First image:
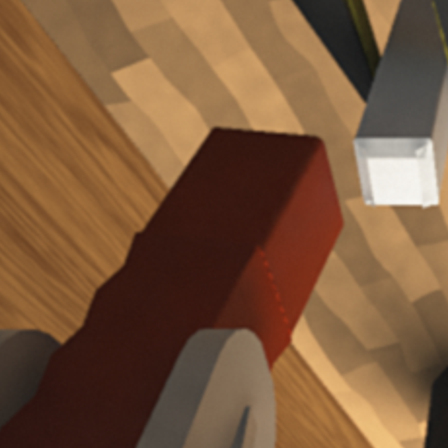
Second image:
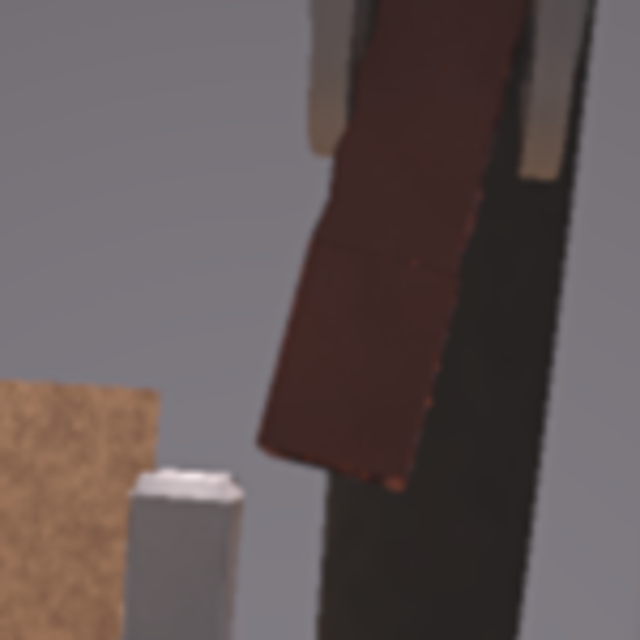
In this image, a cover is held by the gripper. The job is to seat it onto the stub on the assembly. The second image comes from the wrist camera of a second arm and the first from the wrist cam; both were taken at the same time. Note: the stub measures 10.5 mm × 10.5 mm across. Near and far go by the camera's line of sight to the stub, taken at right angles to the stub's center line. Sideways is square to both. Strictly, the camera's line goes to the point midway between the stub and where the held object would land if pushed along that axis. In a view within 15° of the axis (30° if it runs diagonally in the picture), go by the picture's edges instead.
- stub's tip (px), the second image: (189, 475)
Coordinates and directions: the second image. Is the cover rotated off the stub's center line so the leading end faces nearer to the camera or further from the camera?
nearer
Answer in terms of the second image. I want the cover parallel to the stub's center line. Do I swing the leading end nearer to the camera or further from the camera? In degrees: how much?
5.3 deg further
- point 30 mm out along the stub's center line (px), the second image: (214, 192)
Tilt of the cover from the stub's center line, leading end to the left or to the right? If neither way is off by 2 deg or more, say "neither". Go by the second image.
left
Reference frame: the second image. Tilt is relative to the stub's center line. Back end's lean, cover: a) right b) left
a
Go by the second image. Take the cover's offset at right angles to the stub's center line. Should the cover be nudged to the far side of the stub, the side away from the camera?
Yes
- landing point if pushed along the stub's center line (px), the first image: (284, 170)
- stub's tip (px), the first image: (395, 179)
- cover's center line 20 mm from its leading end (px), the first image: (221, 281)
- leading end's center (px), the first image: (280, 178)
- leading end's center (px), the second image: (332, 469)
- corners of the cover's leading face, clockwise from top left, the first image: (209, 124), (323, 134), (346, 227), (242, 216)
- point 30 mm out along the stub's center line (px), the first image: (359, 322)
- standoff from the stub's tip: 2.0 mm
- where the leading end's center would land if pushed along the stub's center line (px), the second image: (330, 488)
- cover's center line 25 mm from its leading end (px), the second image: (393, 239)
